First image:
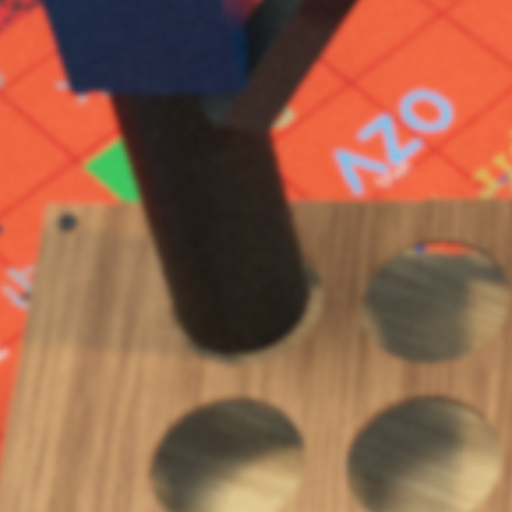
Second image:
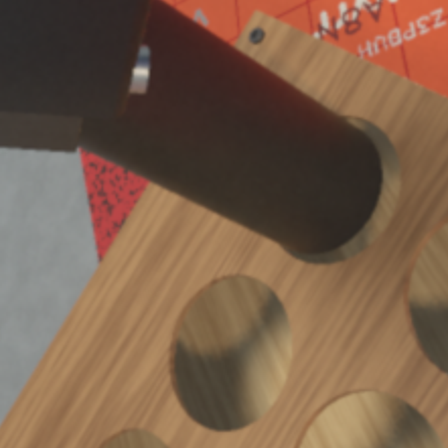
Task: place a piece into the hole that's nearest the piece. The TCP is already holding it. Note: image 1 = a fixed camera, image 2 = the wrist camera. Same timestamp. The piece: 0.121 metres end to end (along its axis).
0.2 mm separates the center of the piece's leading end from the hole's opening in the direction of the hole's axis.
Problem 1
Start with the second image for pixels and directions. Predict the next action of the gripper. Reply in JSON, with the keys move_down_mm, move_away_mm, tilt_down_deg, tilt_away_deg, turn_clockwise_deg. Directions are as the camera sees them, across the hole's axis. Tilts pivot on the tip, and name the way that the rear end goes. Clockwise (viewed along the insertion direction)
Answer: {"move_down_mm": -0.6, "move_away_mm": -0.6, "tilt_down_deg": 0, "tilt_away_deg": 0, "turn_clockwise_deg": 0}
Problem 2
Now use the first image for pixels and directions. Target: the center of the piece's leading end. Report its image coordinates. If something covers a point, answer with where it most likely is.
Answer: (244, 304)
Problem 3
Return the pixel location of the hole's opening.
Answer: (247, 302)
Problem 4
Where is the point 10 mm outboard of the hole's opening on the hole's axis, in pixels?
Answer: (239, 274)
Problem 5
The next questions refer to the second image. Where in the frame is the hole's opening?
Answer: (329, 188)
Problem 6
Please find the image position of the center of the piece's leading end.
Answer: (324, 189)
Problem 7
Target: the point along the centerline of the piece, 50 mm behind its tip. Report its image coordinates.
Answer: (159, 95)
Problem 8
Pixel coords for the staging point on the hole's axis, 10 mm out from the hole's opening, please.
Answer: (300, 171)
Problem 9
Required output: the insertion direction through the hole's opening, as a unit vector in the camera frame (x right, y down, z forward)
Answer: [0.72, 0.40, 0.57]
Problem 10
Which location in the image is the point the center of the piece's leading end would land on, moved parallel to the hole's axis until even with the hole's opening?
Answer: (325, 189)
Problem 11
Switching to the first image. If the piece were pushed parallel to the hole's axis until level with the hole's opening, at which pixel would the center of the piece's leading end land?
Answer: (244, 305)
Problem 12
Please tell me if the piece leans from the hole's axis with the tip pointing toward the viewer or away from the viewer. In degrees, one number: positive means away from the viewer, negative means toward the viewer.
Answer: 0.0
